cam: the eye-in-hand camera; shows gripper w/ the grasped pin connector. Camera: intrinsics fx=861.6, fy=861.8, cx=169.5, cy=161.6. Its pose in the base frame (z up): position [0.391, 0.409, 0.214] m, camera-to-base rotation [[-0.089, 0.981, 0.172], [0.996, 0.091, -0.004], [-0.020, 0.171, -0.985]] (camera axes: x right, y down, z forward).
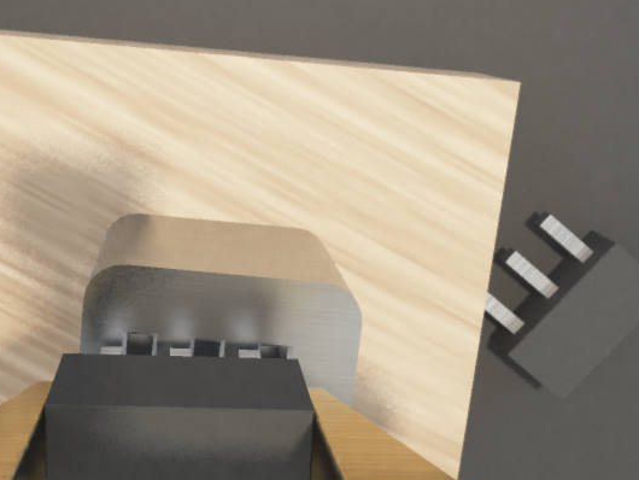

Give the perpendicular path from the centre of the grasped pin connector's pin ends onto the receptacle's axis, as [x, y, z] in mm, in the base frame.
[-0.4, 4.6, 0.0]
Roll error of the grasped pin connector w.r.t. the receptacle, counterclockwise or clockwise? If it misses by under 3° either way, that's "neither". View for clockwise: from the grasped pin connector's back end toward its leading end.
Counterclockwise
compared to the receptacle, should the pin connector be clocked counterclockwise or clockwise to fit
clockwise
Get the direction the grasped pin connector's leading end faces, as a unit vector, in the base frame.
[0.00, 0.00, -1.00]
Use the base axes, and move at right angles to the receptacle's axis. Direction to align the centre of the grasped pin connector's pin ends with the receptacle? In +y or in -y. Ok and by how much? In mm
+y, 4.6 mm
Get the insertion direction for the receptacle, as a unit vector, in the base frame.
[0.00, 0.00, -1.00]
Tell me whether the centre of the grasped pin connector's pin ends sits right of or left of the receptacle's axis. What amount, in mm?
Left, 4.6 mm
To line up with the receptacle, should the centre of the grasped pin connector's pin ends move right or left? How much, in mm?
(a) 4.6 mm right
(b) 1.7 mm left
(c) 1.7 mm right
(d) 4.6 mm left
a
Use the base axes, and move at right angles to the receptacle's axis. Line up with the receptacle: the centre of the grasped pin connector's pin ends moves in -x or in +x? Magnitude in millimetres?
-x, 0.4 mm
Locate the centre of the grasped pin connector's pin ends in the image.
(180, 358)
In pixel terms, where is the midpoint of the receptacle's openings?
(206, 354)
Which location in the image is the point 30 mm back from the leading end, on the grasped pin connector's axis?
(178, 441)
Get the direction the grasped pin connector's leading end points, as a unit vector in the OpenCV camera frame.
[0.02, -0.17, 0.99]
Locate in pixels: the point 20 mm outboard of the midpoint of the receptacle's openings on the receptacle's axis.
(209, 405)
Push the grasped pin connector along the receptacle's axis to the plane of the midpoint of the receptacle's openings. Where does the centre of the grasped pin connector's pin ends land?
(180, 354)
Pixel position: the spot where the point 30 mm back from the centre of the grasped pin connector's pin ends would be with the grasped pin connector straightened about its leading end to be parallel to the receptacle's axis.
(178, 441)
